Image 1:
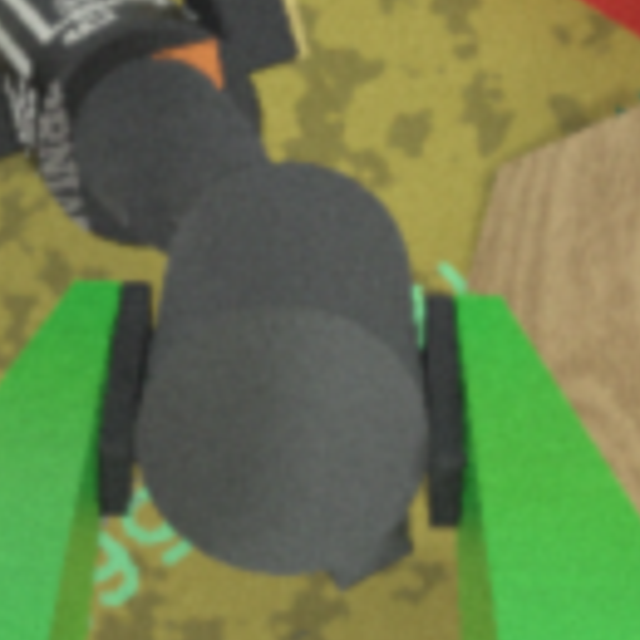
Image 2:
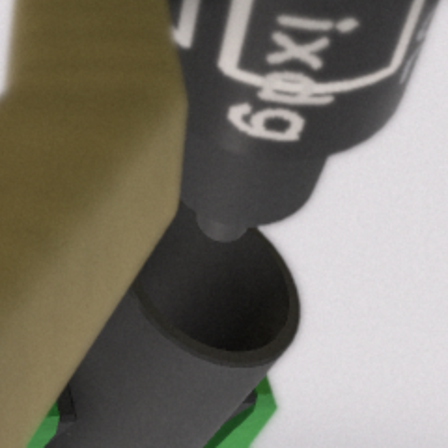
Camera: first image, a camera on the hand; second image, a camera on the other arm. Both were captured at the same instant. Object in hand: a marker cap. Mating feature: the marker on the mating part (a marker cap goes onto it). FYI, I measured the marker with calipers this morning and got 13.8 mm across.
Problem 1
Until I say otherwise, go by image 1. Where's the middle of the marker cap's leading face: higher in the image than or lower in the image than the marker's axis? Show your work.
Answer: Leading end at (288, 279), marker at (229, 218)
Gap along the axis ≈ 11.1 mm
Pushed straight on, it lands at (243, 231)
Its miss has a component of 13.9 px toward the bottom of the picture
Scale that way ≈ 12.65 px/mm
Offset = 13.9 / 12.65 = 1.1 mm
Answer: Lower
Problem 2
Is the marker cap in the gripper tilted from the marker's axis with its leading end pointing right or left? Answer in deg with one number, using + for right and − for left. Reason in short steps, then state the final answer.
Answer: Leading end at (288, 279)
20 mm back along its center line: (284, 384)
If it were straight, that would be at (383, 382)
The difference has a component of 95.1 px left
At about 14.86 px/mm, that's 95.1 / 14.86 = 6.4 mm
Its rear end leans asin(6.4 / 20) = 19° that way, so its leading end points right
Answer: 19
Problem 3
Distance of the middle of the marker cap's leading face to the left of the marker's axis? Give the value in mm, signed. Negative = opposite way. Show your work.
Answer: Leading end at (288, 279), marker at (229, 218)
Gap along the axis ≈ 11.1 mm
Pushed straight on, it lands at (243, 231)
Its miss has a component of 14.2 px right
Scale that way ≈ 12.68 px/mm
Offset = 14.2 / 12.68 = 1.1 mm
Answer: -1.1
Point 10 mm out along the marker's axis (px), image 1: (268, 261)
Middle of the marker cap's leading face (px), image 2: (211, 274)
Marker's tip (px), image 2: (222, 219)
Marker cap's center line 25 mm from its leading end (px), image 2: (104, 415)
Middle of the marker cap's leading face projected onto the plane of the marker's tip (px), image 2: (230, 205)
